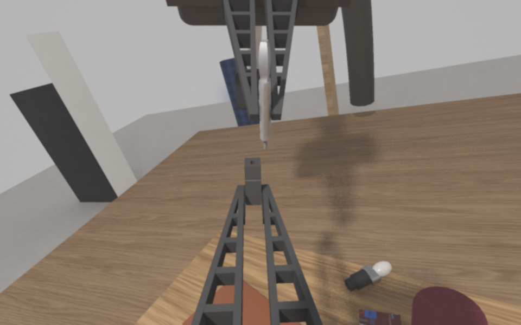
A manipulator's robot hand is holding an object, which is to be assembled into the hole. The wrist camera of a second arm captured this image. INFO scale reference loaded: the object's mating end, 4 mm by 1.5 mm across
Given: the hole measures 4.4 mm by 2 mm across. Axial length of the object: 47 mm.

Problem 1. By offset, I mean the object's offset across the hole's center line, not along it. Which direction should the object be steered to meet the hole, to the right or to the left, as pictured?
It should be steered to the left.
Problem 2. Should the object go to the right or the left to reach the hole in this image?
The left
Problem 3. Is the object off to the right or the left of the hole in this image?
The right
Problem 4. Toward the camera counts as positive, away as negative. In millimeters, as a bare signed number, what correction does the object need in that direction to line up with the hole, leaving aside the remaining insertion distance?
-7
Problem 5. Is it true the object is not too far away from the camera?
Yes
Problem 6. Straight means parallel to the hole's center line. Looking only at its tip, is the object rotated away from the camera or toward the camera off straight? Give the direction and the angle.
Away from the camera, 9°
